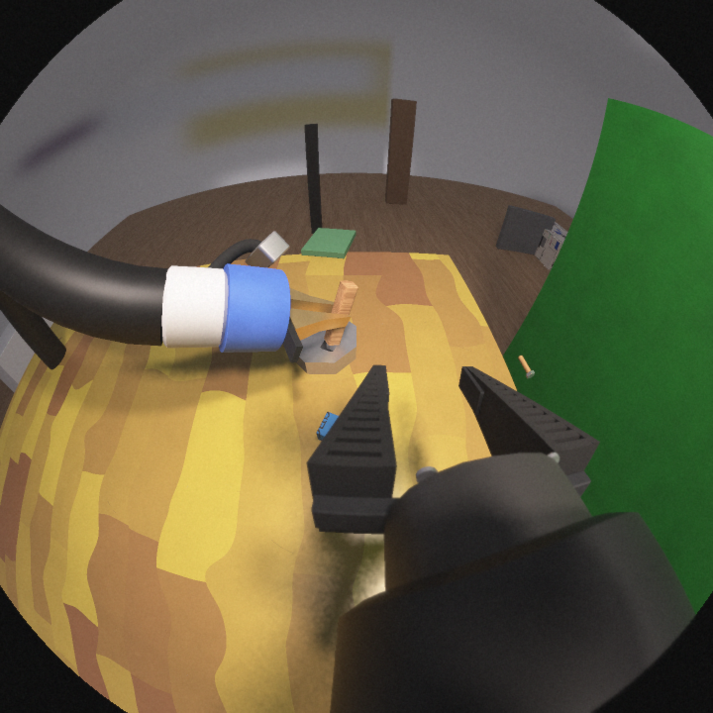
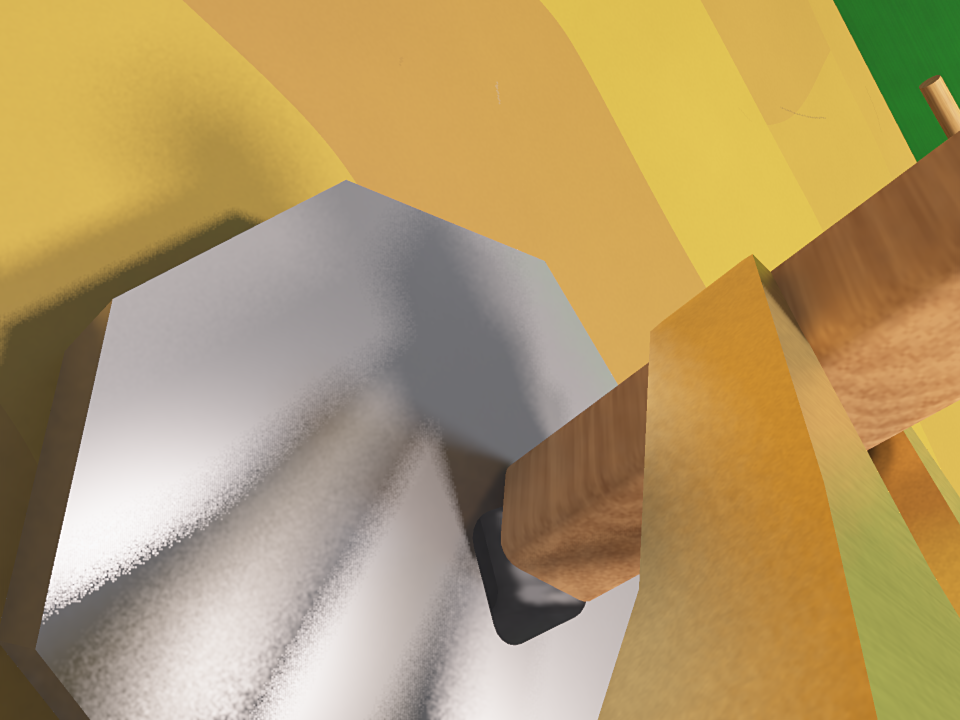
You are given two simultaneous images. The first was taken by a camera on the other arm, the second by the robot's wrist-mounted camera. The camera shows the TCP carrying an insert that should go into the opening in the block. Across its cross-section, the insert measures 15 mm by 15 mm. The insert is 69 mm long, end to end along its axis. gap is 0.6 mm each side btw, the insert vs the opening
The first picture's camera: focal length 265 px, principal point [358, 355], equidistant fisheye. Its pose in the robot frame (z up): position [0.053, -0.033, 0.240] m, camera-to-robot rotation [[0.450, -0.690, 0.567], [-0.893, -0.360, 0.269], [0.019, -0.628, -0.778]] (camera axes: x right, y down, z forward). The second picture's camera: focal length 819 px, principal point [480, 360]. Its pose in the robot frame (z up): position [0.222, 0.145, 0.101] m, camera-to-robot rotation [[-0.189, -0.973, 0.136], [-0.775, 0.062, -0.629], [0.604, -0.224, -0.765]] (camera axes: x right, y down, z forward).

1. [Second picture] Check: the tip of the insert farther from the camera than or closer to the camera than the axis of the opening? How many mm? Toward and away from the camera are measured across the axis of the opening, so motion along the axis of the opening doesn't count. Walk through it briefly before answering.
The second picture: tip at [550, 530], opening at [532, 565]
The first picture: tip at [331, 341], opening at [329, 344]
Let g be the gap along the axis, d the offset away from the second picture's camera, and s the offset downward in the second picture
s ≈ -4.0 mm
In the second picture it looks 2.5 mm out along the axis: 0.65 g + 0.76 d + 0.02 s = 2.5
In the first picture it looks 4.0 mm out along the axis: 0.66 g - 0.52 d - 0.54 s = 4.0
Solving: g = 3.3 mm, d = 0.6 mm
=> farther, 0.6 mm

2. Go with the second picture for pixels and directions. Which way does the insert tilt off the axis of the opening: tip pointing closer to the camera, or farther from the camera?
closer

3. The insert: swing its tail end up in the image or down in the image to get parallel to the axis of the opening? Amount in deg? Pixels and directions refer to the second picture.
down, 21°

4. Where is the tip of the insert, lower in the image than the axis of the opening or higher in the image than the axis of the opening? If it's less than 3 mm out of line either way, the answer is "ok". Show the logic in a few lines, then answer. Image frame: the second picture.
Tip at [550, 530], opening at [532, 565]
Gap along the axis ≈ 3.2 mm
Pushed straight in, it lands at [533, 532]
Its miss has a component of 32.9 px up in the image
Scale that way ≈ 8.22 px/mm
Offset = 32.9 / 8.22 = 4.0 mm
=> higher
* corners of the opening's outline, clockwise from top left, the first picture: [326, 337], [339, 342], [332, 352], [319, 347]
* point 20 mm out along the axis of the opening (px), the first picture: [328, 332]
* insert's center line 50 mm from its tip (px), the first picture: [344, 301]
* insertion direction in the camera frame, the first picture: [-0.02, 0.63, 0.78]
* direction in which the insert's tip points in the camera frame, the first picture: [-0.29, 0.77, 0.57]
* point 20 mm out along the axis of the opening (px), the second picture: [656, 559]
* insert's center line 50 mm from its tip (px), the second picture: [927, 288]
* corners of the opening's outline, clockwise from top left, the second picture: [466, 518], [561, 486], [593, 608], [500, 654]
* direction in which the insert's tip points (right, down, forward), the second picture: [-0.61, 0.54, 0.58]
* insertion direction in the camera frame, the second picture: [-0.60, 0.22, 0.76]
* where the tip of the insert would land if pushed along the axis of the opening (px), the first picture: [332, 343]

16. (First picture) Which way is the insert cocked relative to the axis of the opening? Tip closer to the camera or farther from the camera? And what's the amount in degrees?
closer, 12°

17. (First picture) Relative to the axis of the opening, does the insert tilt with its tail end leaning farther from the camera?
yes
